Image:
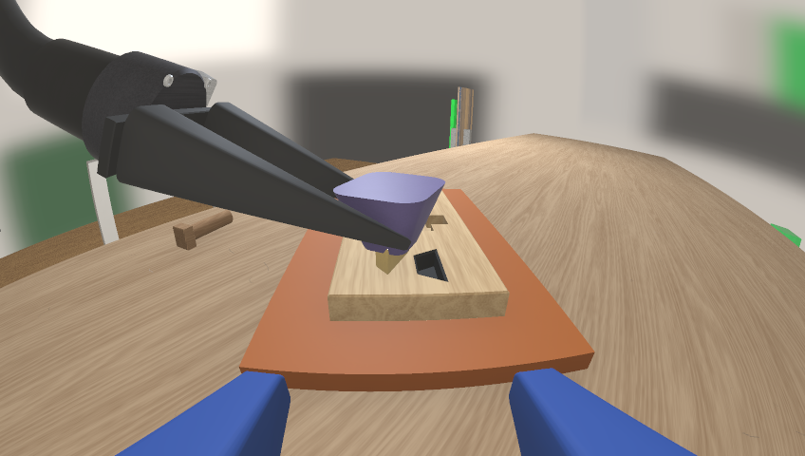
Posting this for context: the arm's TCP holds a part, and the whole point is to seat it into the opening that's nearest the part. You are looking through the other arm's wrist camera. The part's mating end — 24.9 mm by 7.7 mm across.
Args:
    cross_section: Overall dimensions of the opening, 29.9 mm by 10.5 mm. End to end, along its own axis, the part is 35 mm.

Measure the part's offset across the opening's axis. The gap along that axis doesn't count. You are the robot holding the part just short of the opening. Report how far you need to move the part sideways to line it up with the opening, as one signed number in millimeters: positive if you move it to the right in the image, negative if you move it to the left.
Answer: +17.0 mm

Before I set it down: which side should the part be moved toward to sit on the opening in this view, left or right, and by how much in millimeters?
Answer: Right, 17.0 millimeters

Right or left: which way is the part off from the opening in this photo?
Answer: It's off to the left.

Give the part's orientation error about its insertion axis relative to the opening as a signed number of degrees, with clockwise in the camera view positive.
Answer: 26°

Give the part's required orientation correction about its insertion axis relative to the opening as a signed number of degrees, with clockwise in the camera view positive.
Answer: -26°

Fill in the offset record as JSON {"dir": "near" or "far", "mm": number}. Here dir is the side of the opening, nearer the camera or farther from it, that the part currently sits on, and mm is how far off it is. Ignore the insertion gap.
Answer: {"dir": "near", "mm": 2.9}
